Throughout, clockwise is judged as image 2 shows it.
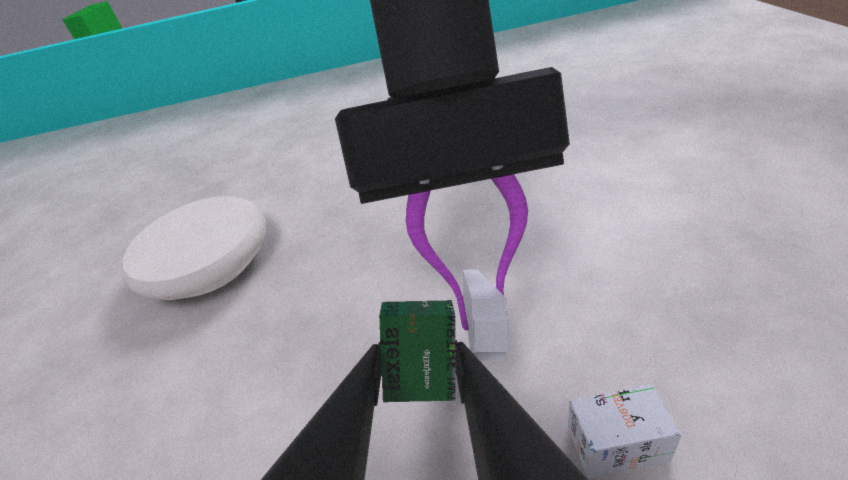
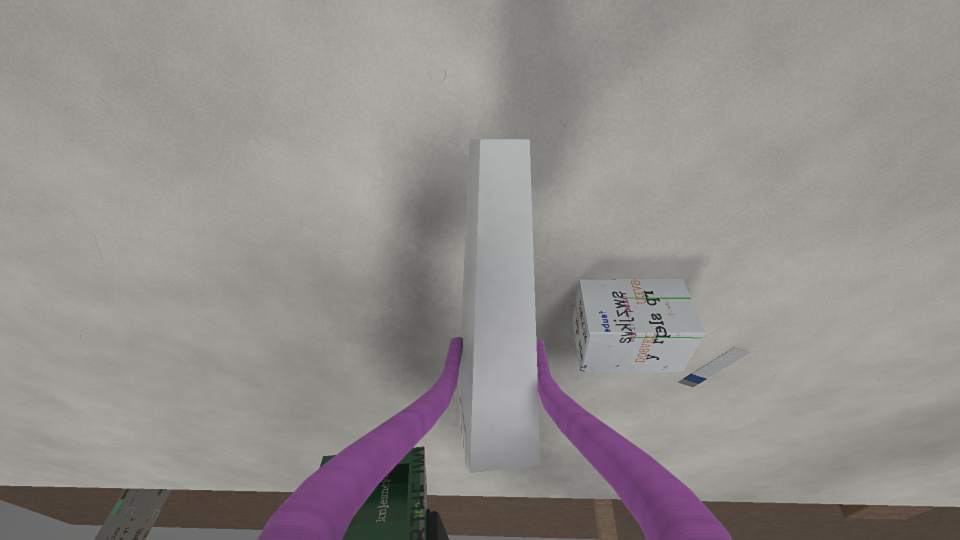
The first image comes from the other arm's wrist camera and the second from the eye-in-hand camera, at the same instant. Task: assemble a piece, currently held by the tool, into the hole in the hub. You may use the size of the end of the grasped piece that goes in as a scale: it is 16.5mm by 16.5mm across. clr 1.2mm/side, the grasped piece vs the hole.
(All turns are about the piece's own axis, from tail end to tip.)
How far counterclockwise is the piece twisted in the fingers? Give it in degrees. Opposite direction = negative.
10
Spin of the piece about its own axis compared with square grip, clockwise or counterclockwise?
counterclockwise
